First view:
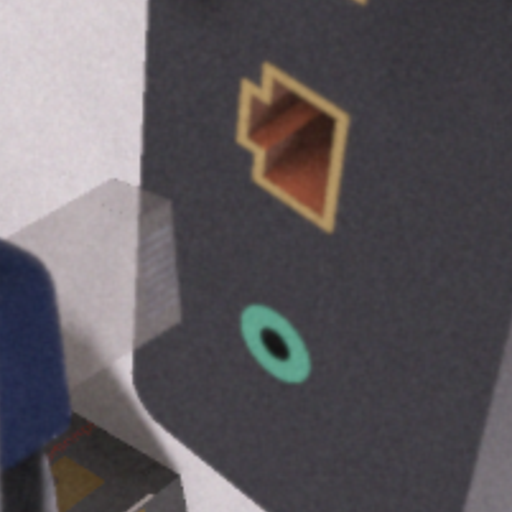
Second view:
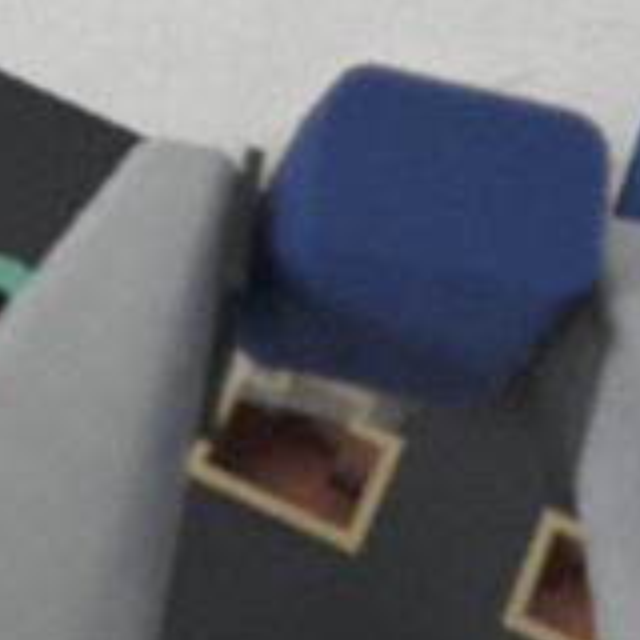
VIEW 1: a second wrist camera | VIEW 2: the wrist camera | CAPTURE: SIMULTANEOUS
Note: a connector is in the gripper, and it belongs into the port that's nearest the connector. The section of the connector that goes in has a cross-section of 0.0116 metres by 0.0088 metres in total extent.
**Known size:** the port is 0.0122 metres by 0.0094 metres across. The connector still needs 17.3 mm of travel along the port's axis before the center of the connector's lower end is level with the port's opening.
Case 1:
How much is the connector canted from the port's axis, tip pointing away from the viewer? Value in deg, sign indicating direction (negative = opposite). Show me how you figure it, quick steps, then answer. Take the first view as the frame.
If it were straight, the connector would be seen about 60° from end-on
It's seen about 54° from end-on
Its back end leans 60 - 54 = 6° toward the viewer, so its tip points away from the viewer
Answer: 6

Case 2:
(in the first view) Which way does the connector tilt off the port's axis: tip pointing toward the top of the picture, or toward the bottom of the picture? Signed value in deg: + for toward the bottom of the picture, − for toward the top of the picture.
4

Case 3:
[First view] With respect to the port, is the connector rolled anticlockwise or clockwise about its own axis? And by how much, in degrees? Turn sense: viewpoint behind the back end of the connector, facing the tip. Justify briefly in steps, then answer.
Across its tip, its midline runs from [143, 187] to [155, 305]
Matched to the port, that would run from [157, 195] to [141, 297]
So it's rolled about 16° anticlockwise
Answer: anticlockwise, 16°

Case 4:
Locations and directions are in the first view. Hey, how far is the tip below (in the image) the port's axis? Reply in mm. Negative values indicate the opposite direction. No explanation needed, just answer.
-0.5

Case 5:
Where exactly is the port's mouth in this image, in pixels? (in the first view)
[298, 148]

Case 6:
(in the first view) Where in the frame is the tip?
[149, 247]

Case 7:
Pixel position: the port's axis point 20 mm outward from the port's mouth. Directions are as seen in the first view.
[133, 265]

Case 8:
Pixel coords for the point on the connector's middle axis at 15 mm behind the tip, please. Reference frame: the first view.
[17, 325]

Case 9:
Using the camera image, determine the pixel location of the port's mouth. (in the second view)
[294, 455]

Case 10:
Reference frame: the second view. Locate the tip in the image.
[318, 367]

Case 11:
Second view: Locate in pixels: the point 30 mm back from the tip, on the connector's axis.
[432, 219]

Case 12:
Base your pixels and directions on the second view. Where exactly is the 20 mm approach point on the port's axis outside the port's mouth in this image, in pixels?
[323, 367]

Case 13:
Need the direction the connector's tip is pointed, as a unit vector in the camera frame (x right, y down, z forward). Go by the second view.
[-0.25, 0.48, 0.84]

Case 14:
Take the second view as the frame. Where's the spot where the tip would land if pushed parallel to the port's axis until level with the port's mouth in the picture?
[294, 443]

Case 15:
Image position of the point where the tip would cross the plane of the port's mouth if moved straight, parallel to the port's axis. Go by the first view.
[291, 147]

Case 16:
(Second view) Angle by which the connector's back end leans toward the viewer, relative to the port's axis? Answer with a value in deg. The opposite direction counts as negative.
1
